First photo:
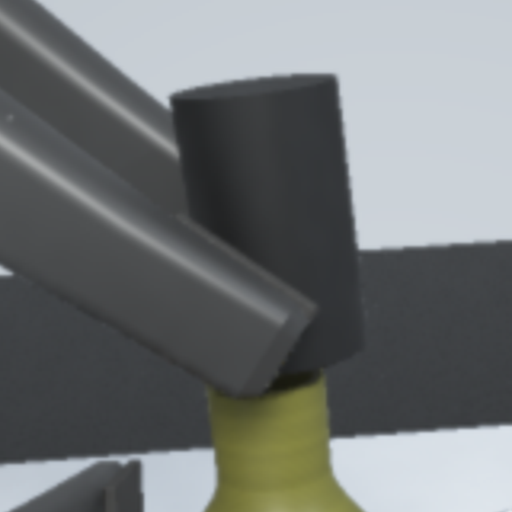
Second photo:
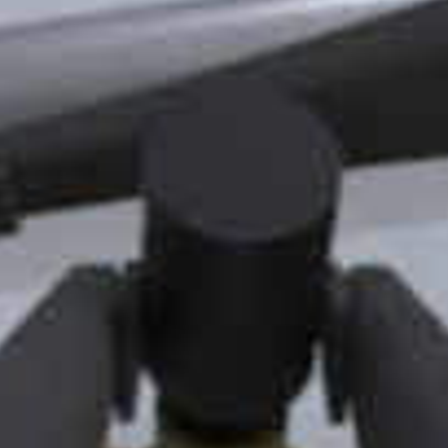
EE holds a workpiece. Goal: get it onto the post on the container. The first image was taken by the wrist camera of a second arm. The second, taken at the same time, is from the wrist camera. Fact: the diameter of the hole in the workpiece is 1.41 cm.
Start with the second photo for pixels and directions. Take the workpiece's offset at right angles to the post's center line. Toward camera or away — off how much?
3.6 mm away from the camera.
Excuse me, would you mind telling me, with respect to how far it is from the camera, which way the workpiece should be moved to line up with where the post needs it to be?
Nearer the camera
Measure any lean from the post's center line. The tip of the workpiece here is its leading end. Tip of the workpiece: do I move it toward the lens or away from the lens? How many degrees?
Toward the lens, 3°
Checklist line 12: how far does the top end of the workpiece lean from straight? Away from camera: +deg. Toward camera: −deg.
-3°
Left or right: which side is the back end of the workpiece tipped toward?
Right
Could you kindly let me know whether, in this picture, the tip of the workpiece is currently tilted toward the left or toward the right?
The tip is tilted toward the left.
